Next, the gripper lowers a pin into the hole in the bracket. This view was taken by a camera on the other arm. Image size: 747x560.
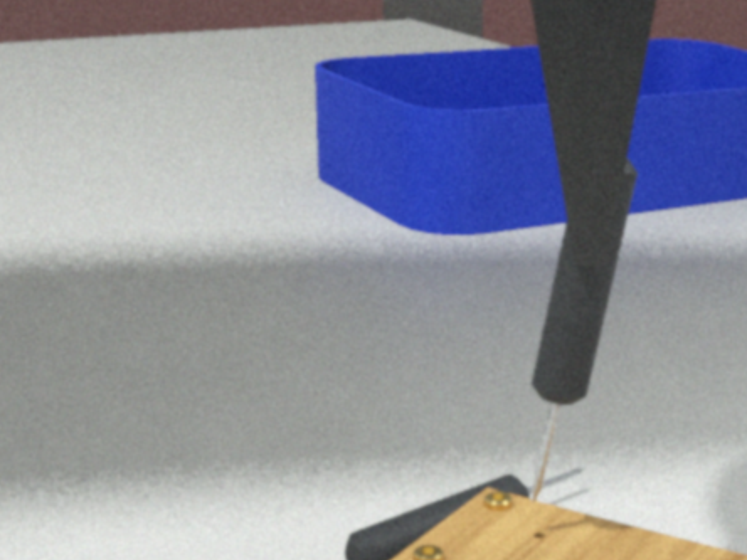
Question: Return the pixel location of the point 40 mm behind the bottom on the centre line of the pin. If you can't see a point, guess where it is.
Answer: x=579, y=298
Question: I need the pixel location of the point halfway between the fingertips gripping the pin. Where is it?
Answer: x=591, y=259
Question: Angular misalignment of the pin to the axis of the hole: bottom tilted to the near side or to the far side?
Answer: Near side
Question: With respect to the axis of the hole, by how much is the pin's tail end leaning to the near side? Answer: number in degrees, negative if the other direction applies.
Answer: -7
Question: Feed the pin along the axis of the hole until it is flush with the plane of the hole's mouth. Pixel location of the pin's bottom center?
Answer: x=532, y=531
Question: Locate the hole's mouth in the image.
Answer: x=539, y=535
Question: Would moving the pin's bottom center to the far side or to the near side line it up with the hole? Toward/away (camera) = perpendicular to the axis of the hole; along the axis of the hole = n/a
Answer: Near side
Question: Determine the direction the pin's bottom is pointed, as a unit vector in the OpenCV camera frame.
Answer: [-0.22, 0.94, 0.25]
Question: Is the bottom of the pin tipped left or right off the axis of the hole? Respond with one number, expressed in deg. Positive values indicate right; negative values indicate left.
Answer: -10
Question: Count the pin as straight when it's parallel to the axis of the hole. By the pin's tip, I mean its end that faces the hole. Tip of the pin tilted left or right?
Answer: Left
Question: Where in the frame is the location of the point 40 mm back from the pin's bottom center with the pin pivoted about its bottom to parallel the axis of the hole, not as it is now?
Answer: x=539, y=300
